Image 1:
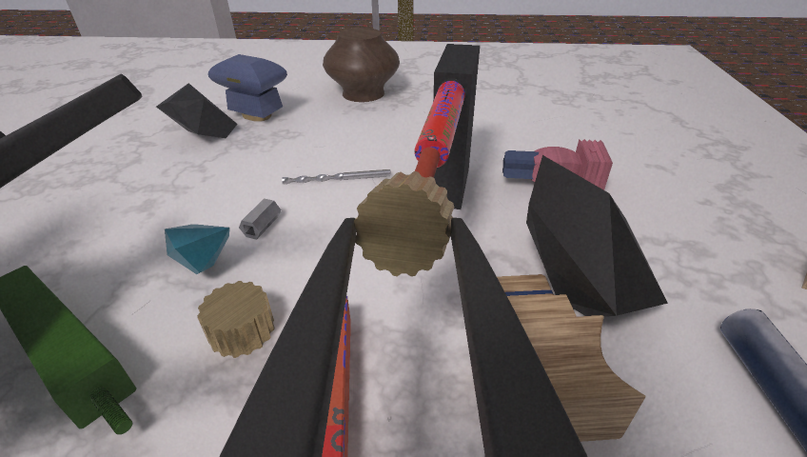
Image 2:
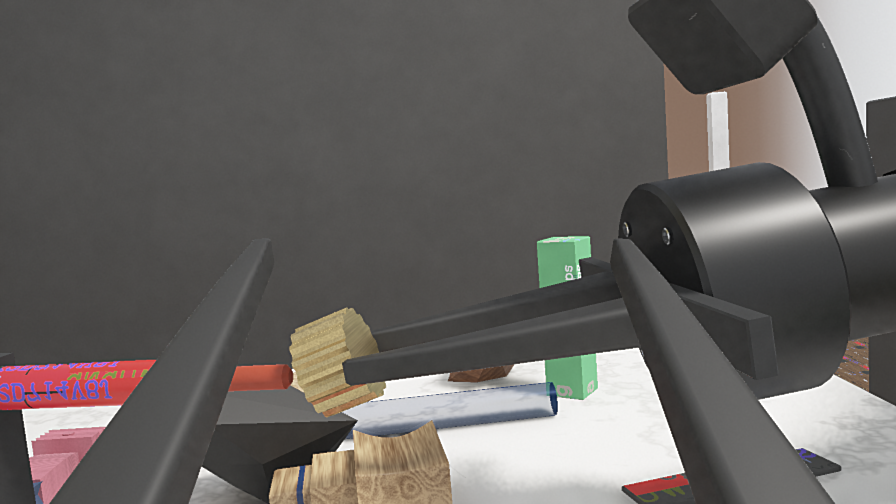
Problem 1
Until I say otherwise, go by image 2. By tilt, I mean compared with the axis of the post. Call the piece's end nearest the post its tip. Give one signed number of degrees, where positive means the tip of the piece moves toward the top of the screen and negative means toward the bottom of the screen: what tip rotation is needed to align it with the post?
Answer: 19
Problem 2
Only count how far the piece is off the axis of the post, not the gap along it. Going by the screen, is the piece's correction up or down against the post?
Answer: The correction is down on the screen.
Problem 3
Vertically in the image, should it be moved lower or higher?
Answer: Lower
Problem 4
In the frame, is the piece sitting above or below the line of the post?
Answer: Above
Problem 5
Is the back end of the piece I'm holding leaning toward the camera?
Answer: Yes.
